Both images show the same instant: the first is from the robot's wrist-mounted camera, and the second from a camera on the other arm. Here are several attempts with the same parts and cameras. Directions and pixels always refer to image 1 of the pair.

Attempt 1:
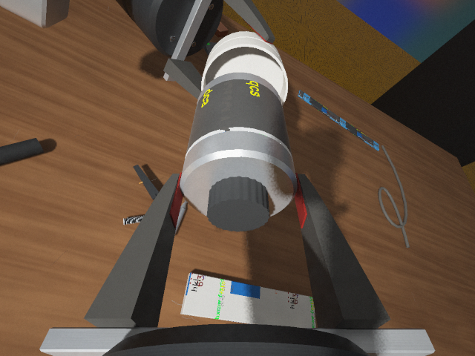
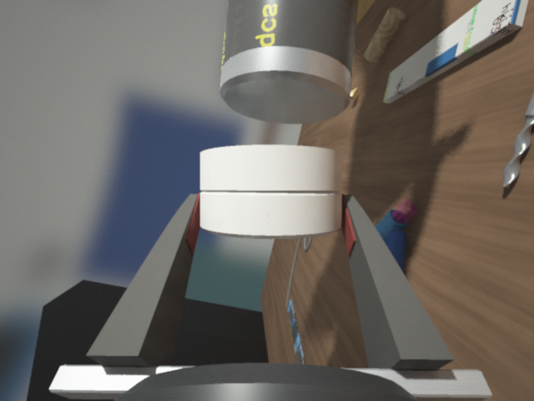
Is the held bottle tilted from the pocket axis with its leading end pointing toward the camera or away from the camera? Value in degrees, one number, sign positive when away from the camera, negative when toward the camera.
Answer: -5

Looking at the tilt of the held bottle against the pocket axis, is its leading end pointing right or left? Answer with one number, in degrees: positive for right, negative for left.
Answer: 0

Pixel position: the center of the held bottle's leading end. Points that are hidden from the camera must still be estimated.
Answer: (239, 112)

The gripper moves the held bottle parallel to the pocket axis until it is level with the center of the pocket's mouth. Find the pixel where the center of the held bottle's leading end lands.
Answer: (239, 97)

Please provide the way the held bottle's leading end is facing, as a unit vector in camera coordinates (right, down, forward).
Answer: [0.01, -0.76, 0.65]

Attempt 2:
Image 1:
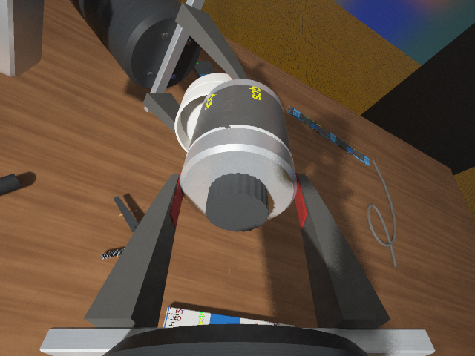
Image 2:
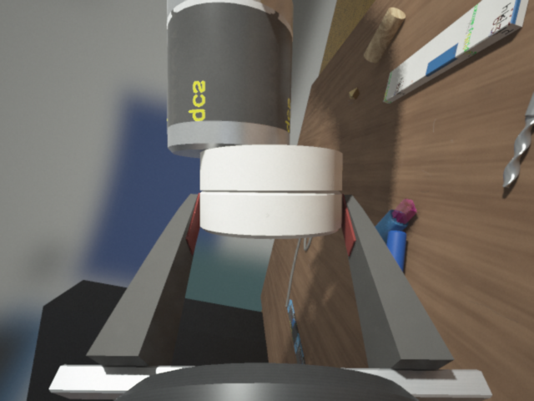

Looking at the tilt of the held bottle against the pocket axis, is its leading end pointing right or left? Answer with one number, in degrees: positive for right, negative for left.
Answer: 2

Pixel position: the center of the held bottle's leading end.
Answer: (242, 119)

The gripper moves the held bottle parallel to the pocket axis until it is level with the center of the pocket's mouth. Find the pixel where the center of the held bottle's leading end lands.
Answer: (242, 118)

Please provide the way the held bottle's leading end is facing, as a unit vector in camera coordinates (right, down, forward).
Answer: [0.04, -0.70, 0.71]

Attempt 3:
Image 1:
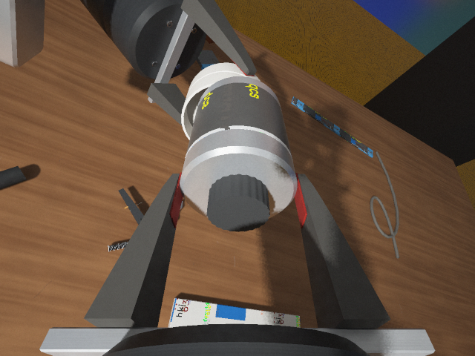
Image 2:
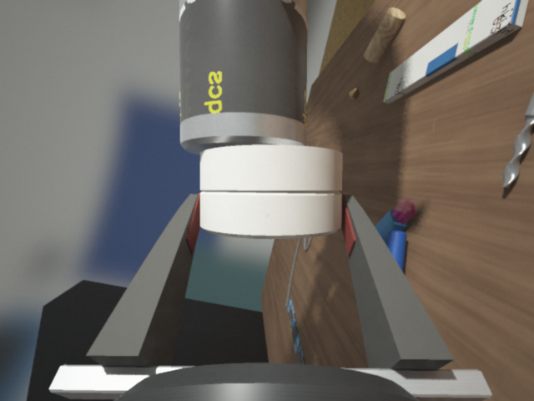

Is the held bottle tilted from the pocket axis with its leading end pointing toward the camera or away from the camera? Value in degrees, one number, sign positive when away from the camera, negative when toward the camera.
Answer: 0

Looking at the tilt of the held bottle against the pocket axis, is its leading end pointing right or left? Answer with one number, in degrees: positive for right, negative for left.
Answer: 0

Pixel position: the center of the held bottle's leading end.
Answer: (239, 116)

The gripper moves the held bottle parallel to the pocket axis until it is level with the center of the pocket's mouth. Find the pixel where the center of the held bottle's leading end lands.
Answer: (239, 114)

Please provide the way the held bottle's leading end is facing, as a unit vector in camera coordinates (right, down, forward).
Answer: [0.00, -0.73, 0.69]
